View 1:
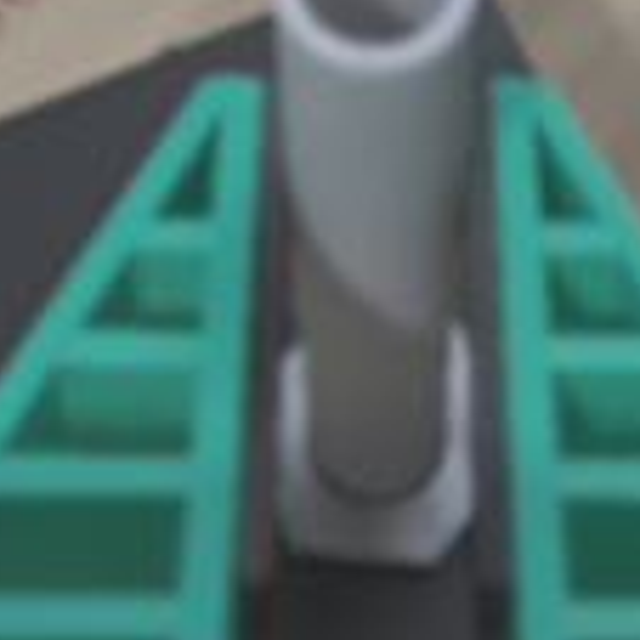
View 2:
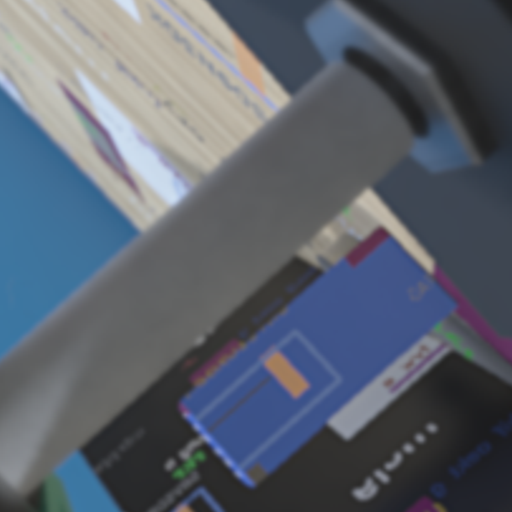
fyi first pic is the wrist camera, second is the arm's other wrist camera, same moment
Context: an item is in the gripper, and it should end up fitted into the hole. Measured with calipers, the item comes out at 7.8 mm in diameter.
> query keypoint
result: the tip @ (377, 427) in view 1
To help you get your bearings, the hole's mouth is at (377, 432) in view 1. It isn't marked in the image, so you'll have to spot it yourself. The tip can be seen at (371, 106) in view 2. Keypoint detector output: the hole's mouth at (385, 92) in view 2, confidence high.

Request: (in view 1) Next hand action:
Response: It's lined up and straight, so guide it straight in.
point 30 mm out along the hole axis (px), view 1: (380, 237)
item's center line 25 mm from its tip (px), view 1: (376, 268)
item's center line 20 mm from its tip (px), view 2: (144, 309)
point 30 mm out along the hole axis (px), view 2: (43, 395)
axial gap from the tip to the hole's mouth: 1.3 mm
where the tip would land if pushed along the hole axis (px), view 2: (386, 93)
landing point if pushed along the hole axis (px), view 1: (377, 434)
